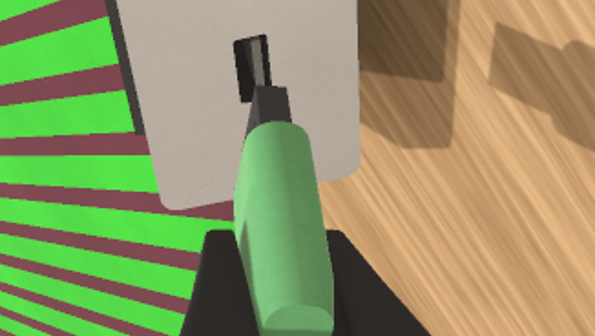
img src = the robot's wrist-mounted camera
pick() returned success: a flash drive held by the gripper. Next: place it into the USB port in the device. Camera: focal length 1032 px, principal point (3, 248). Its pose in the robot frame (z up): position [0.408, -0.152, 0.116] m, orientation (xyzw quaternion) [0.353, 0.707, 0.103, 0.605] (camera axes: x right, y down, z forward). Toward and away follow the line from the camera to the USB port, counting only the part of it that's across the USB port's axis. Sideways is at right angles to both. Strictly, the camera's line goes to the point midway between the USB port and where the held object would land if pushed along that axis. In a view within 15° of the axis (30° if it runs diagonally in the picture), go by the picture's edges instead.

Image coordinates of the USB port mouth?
(253, 69)
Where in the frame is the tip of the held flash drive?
(263, 119)
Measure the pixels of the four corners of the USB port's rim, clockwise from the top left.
(232, 40), (266, 33), (273, 97), (240, 104)
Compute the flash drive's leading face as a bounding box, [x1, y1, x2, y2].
[241, 83, 287, 152]
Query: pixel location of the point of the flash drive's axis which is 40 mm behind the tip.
(287, 318)
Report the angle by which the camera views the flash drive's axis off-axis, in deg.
36 degrees
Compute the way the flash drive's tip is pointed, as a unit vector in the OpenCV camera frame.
[0.11, -0.68, 0.72]
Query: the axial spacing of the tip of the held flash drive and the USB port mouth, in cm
1.23 cm
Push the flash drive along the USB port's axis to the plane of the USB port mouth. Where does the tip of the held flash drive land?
(249, 68)
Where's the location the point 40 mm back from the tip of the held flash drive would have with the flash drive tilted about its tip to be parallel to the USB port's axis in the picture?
(325, 332)
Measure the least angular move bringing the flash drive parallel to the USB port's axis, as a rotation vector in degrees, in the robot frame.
[-7, 0, -4]
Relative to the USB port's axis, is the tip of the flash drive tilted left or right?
Right
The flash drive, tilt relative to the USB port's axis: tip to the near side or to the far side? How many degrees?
Far side, 6 degrees
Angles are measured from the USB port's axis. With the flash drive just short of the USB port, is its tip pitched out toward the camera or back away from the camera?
Back away from the camera
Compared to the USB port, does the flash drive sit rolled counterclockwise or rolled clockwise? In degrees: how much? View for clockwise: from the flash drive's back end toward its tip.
Clockwise, 15 degrees
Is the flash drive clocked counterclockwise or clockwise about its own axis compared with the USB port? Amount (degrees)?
Clockwise, 15 degrees
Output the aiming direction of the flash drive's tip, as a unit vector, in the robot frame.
[0.41, -0.63, -0.66]
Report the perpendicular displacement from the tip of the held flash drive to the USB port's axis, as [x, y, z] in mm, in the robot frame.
[0.3, 0.5, -0.5]
